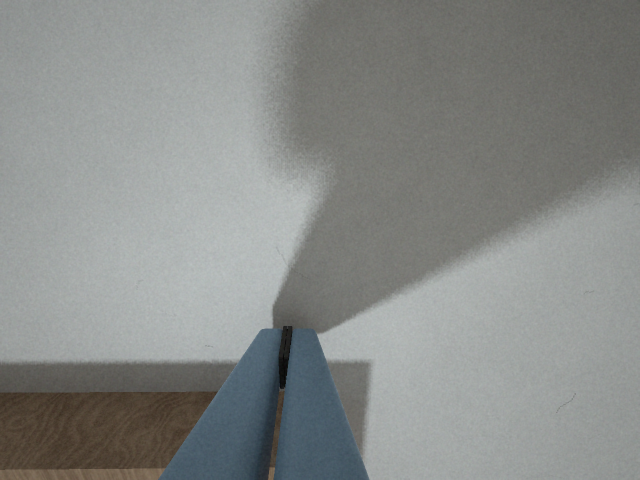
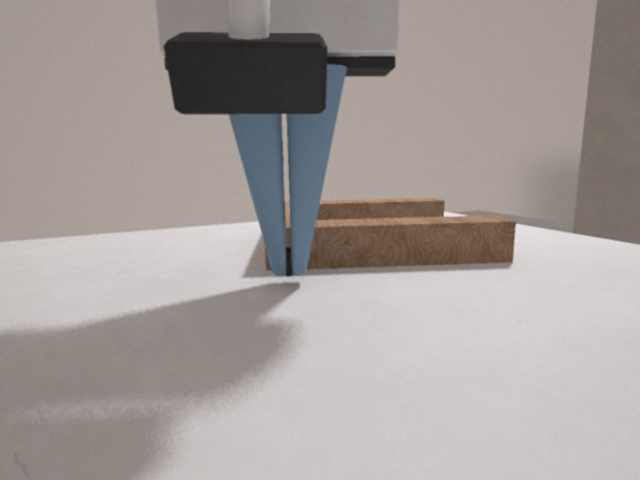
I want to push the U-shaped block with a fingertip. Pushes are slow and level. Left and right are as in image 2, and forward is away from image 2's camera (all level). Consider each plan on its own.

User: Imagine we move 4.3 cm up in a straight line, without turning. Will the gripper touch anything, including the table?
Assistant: No

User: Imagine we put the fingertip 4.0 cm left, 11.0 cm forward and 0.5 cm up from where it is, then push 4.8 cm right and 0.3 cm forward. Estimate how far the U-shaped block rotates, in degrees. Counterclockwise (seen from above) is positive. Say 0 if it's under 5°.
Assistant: 0

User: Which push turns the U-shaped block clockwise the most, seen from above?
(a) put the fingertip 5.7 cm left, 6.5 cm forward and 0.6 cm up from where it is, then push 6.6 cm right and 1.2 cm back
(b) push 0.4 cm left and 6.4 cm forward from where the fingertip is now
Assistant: (b)

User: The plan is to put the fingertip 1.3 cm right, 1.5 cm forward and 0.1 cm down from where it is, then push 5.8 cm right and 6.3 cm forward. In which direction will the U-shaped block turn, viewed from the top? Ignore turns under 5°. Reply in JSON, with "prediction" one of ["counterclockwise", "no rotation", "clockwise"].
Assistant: {"prediction": "counterclockwise"}

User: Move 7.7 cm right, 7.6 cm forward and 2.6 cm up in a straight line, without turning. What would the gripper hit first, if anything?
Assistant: The U-shaped block

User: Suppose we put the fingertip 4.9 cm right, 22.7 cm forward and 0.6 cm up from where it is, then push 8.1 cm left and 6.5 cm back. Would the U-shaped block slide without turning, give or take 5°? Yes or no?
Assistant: No

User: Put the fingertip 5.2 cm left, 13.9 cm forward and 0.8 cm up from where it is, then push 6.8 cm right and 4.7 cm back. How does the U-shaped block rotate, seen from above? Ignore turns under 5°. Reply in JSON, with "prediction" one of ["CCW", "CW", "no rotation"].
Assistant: {"prediction": "CCW"}

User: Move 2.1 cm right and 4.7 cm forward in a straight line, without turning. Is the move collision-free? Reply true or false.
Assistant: false

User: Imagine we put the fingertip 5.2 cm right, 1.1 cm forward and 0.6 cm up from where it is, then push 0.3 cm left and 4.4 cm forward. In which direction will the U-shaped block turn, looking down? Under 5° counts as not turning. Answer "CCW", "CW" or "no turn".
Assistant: no turn

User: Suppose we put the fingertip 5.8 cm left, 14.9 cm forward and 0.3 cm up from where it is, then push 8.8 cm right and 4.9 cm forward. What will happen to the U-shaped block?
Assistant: It slides, and turns clockwise by about 25° (seen from above).
